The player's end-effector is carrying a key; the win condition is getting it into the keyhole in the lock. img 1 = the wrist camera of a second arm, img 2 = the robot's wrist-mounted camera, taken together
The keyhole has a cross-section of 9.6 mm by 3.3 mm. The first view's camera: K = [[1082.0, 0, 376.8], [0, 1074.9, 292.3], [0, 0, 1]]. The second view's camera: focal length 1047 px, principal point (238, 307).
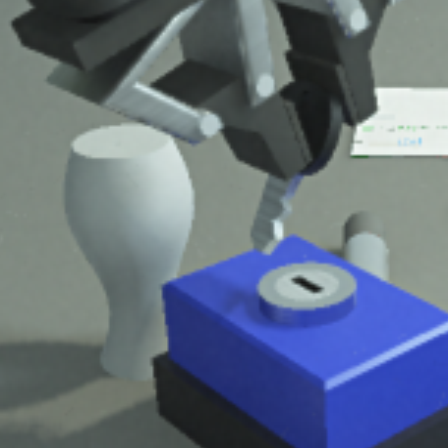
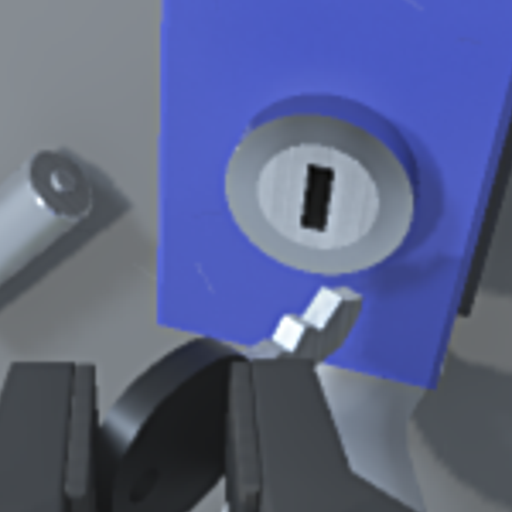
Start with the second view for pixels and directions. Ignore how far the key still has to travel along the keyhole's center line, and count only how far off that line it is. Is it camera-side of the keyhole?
No.
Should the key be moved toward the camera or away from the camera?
toward the camera
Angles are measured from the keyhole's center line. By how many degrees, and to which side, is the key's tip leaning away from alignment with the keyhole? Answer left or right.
26 degrees, right
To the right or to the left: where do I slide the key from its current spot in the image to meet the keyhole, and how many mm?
To the left, 8 mm
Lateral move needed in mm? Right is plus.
-8 mm
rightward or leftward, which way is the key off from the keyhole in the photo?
rightward
